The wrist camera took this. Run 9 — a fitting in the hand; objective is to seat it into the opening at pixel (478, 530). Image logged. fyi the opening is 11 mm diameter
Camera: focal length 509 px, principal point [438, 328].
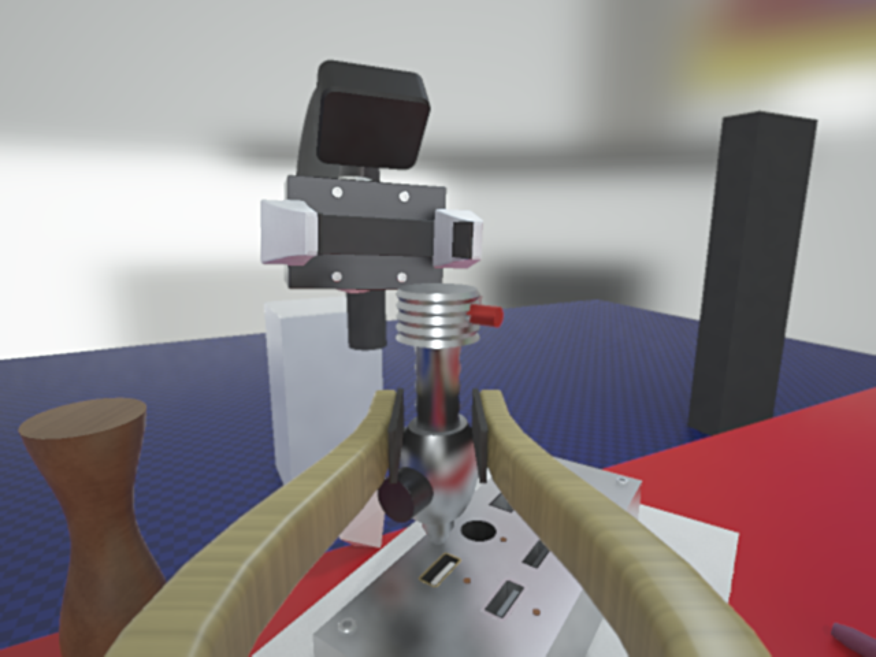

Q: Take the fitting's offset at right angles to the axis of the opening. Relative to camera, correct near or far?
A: Far
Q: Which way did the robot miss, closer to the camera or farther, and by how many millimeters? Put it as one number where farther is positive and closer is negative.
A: -5.3 mm
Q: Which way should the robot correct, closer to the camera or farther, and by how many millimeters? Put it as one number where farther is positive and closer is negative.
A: +5.3 mm
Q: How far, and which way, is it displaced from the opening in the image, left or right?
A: 11.9 mm left
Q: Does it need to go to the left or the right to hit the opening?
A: right
